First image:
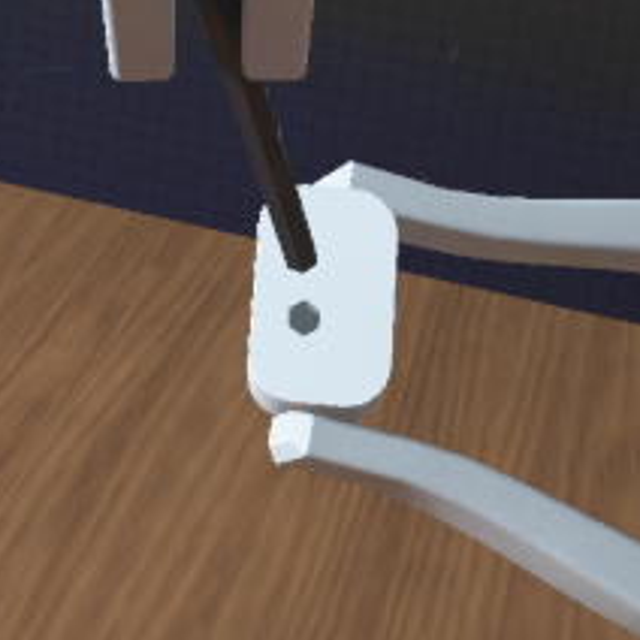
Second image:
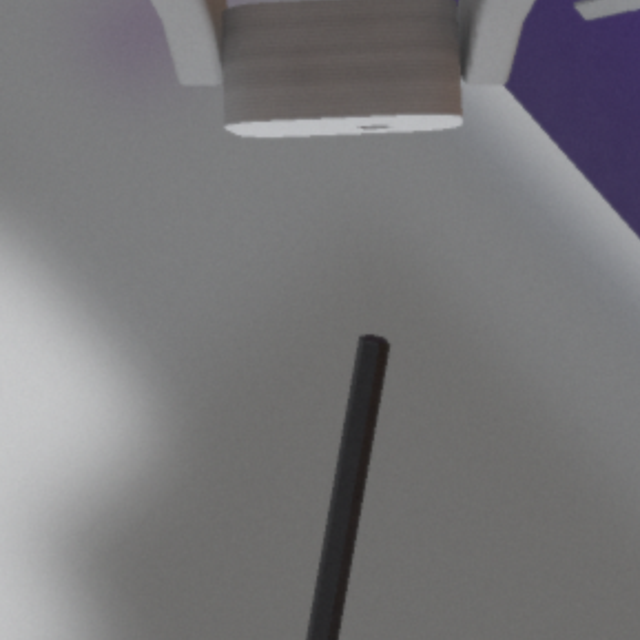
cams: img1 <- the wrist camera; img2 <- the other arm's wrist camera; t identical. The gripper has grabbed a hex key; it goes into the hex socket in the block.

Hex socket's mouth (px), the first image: (304, 317)
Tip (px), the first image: (301, 259)
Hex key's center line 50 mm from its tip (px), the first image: (231, 39)
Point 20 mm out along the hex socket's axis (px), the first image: (310, 286)
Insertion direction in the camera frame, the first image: [0.03, 0.40, 0.92]
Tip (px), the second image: (375, 338)
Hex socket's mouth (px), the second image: (375, 127)
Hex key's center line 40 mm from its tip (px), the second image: (326, 614)
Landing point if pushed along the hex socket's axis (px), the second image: (367, 128)
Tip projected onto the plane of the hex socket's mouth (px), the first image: (294, 308)
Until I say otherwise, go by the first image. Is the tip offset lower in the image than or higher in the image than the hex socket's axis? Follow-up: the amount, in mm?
Higher, 1.4 mm
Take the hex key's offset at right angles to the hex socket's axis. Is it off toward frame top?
Yes
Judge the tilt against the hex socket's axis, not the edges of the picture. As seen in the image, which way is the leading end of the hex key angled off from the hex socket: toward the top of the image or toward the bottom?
bottom
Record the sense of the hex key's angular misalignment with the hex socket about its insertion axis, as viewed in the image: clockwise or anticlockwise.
anticlockwise
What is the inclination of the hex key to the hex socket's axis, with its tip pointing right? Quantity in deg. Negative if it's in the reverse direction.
+10.4
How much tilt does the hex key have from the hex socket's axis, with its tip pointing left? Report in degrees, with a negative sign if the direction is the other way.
-10.4
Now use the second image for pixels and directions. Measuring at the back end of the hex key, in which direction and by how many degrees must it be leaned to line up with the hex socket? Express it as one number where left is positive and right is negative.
-12.0°
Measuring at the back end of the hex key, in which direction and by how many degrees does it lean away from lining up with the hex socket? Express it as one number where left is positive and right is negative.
+12.0°
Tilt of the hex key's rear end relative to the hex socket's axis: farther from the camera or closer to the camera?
Farther
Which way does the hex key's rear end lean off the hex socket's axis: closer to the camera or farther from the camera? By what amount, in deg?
Farther, 12.8°
